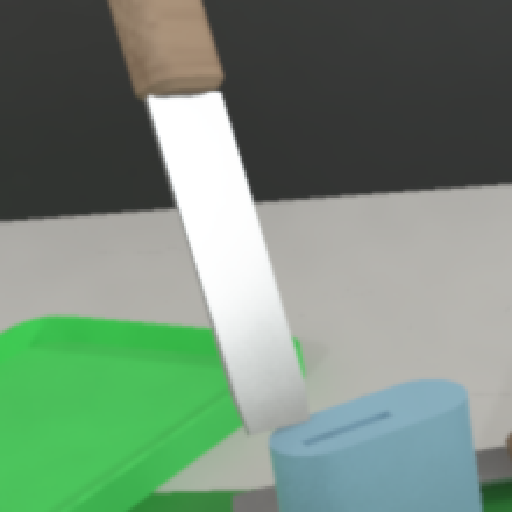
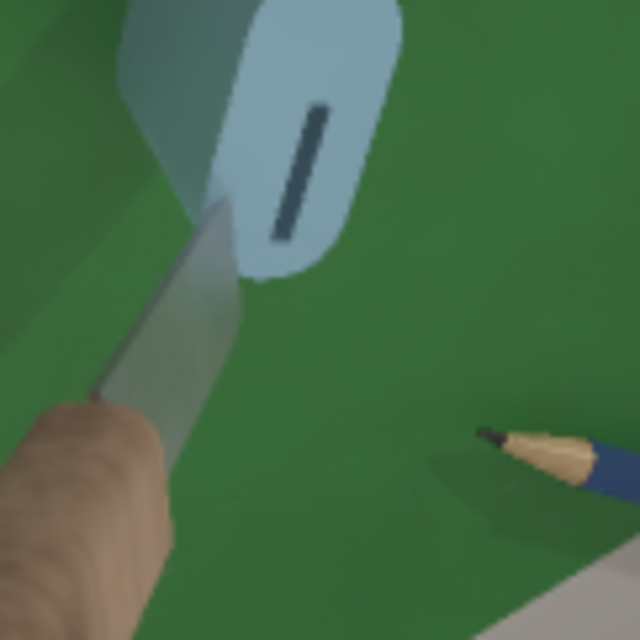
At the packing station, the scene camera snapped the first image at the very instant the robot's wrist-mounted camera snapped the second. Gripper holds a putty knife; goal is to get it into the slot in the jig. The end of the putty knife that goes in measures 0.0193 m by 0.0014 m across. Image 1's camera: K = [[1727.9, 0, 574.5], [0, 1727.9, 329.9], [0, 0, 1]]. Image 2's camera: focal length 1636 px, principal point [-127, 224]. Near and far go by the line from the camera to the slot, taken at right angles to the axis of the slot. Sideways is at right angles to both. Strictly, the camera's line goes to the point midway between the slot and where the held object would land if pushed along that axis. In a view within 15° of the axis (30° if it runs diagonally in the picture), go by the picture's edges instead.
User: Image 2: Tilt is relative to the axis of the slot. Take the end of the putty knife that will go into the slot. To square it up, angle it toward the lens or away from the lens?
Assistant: Toward the lens

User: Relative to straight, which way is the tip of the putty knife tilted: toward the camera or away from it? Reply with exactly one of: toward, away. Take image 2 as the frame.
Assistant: away

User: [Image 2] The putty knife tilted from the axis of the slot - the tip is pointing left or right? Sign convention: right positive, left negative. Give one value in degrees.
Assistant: 16

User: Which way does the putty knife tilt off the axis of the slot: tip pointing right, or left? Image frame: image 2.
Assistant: right

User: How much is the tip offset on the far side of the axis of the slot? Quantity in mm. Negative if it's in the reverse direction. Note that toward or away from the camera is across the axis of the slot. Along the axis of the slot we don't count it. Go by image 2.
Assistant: 4.1

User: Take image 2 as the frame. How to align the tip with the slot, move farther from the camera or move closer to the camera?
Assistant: closer

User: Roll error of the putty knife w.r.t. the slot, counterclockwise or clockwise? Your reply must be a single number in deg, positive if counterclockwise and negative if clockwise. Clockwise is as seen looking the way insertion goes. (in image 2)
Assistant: 20

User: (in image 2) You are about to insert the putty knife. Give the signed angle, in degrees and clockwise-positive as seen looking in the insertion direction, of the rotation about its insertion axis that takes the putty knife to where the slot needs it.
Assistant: +20°
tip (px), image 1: [279, 428]
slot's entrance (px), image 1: [347, 428]
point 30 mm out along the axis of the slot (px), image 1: [327, 297]
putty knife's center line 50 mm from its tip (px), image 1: [214, 203]
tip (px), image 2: [233, 255]
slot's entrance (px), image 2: [300, 174]
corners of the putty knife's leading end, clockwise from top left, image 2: [225, 196], [230, 196], [242, 312], [237, 312]
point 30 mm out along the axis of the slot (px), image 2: [374, 276]
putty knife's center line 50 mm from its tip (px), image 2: [157, 389]
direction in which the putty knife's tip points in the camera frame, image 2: [0.37, -0.29, 0.88]
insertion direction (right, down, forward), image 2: [-0.07, -0.44, 0.90]
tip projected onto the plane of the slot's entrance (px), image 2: [230, 248]
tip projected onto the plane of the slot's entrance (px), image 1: [281, 436]

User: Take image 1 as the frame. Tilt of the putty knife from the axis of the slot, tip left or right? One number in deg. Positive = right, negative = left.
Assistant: 7

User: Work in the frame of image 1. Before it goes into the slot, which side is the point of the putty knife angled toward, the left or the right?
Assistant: It's angled toward the right.
